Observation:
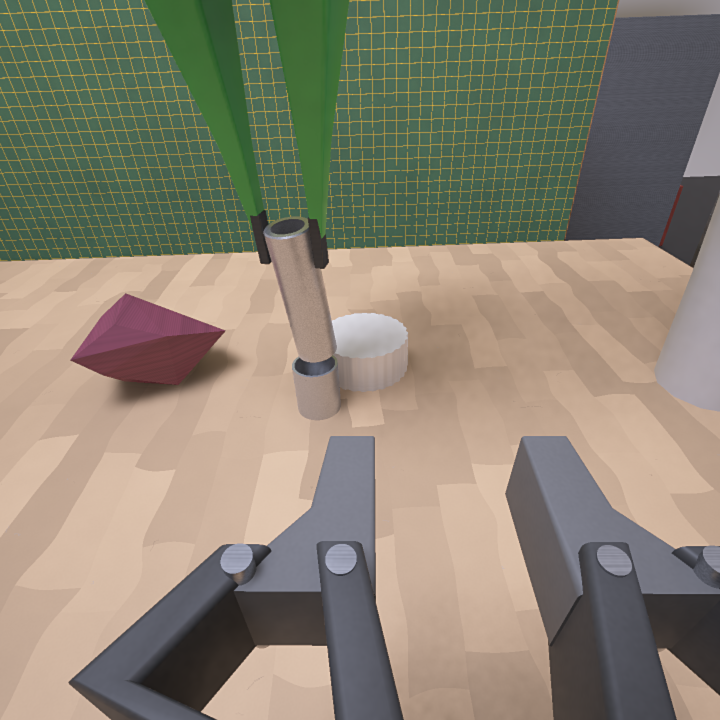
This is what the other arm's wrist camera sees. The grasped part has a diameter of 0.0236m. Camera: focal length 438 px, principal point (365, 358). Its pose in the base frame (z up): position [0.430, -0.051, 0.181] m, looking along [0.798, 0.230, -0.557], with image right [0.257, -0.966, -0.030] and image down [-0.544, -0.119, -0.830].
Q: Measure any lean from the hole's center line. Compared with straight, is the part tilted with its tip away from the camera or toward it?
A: It's tilted with its tip away from the camera.
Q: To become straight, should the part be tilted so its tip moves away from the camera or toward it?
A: It should be tilted so its tip moves toward the camera.
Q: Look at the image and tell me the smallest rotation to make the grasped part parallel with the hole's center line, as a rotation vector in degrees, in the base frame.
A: [3, 8, 0]
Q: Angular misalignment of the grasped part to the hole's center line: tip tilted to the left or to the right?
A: Right
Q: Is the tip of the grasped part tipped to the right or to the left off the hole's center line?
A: Right
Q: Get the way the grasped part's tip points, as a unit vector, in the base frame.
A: [0.15, -0.05, -0.99]
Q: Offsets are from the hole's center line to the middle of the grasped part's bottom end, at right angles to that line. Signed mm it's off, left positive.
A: -2.5 mm
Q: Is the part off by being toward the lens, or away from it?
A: Away from the lens, 2.4 mm.
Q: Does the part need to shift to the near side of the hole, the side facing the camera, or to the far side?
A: near
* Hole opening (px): (314, 363)
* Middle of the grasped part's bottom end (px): (317, 349)
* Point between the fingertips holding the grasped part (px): (294, 263)
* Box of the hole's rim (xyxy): [294, 352, 335, 375]
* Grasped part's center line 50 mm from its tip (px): (299, 275)
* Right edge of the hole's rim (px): (335, 361)
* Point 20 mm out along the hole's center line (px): (311, 335)
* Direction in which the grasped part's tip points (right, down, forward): [0.11, 0.75, 0.66]
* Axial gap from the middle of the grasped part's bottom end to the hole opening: 8.6 mm
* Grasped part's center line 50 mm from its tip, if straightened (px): (308, 269)
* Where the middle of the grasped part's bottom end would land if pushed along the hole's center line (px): (318, 361)
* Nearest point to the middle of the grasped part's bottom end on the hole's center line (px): (313, 351)
